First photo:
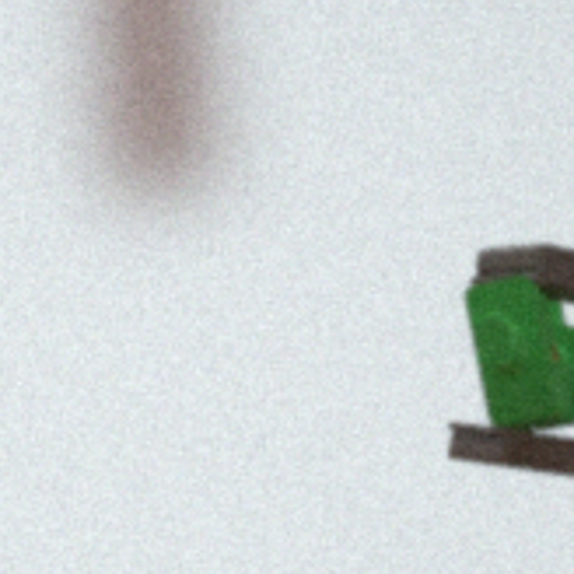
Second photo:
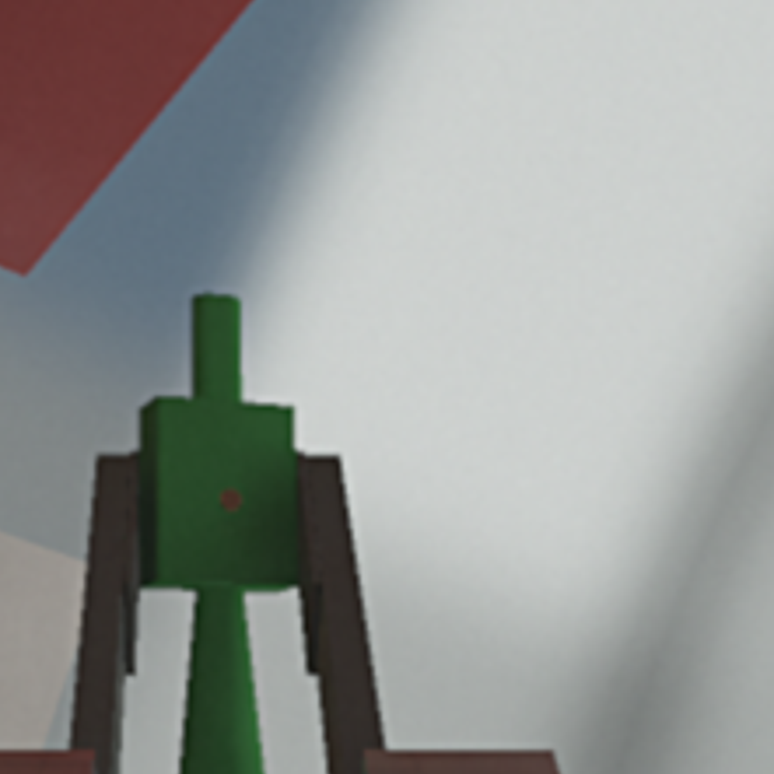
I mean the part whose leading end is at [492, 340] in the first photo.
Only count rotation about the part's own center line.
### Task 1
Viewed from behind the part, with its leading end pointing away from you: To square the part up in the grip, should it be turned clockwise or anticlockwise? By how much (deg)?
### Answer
Anticlockwise, 18.9°
